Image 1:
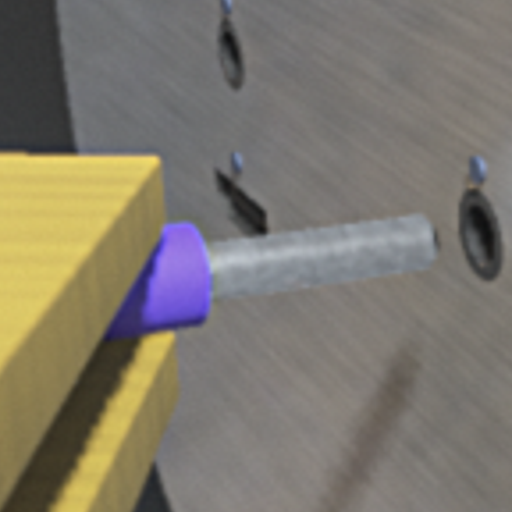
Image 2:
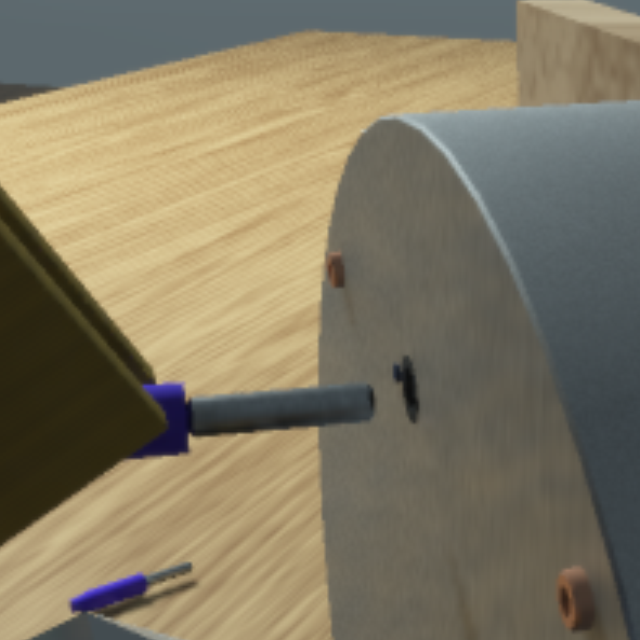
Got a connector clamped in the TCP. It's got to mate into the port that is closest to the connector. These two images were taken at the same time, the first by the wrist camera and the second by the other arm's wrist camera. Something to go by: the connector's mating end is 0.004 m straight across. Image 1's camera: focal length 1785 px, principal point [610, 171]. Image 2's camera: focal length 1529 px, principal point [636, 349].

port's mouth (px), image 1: [480, 234]
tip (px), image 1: [429, 241]
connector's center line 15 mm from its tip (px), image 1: [234, 269]
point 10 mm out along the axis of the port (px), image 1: [355, 261]
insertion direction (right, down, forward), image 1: [0.85, -0.18, 0.50]
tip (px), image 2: [373, 401]
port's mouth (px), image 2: [410, 389]
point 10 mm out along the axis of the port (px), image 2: [310, 401]
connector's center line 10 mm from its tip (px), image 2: [271, 410]
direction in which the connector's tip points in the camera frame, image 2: [0.96, -0.08, 0.28]
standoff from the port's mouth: 3.8 mm
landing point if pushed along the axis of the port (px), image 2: [410, 396]
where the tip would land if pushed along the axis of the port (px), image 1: [475, 231]

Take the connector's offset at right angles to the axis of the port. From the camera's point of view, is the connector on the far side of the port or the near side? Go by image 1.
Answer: The far side

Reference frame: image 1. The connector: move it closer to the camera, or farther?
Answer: Closer

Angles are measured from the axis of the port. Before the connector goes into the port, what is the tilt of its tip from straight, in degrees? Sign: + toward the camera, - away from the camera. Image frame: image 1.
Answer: -2°

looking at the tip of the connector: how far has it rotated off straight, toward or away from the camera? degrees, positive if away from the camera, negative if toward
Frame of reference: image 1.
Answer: +2°

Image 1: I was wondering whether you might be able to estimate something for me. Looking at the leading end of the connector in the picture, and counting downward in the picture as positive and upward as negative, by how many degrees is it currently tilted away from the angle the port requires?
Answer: +4°

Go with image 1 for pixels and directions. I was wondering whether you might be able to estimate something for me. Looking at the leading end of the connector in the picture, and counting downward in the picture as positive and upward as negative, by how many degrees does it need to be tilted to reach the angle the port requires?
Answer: -4°

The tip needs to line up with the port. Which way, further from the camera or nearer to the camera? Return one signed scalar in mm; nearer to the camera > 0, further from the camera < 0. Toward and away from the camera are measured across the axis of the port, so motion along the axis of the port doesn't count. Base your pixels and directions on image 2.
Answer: 0.3

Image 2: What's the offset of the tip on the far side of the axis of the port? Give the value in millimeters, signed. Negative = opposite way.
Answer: 0.3

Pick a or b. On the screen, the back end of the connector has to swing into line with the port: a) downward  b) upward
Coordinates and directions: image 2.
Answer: a
